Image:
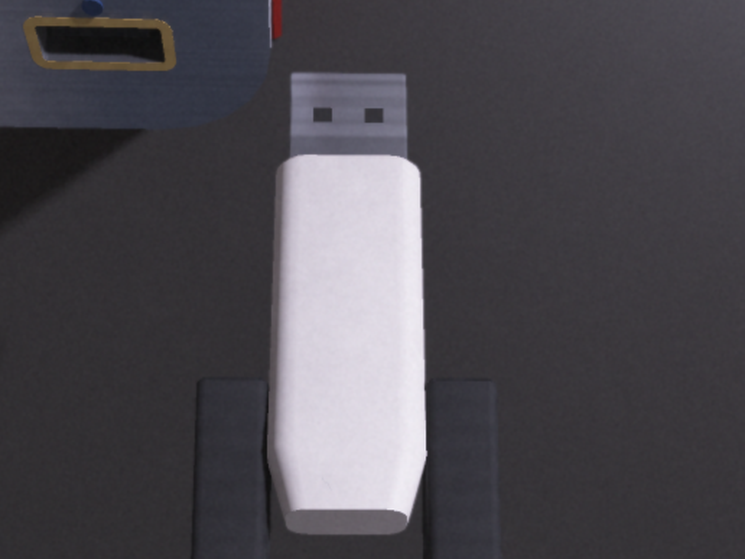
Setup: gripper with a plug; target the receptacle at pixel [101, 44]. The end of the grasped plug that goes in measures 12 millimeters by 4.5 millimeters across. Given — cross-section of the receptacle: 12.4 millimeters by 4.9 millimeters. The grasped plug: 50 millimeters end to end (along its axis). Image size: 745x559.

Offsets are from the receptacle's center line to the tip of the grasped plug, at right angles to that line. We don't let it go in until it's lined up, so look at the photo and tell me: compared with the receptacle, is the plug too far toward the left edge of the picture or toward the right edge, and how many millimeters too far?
Toward the right edge, 25.5 mm
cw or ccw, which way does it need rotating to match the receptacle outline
cw
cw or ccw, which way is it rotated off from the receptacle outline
ccw
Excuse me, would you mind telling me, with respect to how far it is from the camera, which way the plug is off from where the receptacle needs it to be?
Too far from the camera
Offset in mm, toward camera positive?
-3.2 mm
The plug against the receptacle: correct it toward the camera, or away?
toward the camera
